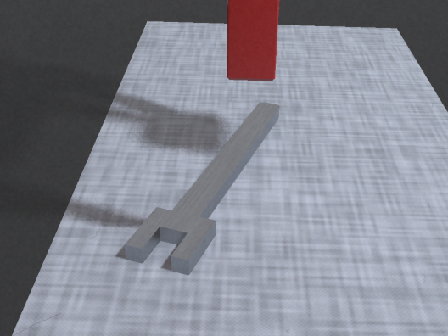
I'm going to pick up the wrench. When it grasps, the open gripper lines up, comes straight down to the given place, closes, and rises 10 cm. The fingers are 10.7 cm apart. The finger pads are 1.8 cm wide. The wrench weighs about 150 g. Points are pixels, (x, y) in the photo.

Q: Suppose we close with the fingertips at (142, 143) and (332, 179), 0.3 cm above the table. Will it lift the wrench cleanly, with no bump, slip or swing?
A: Yes
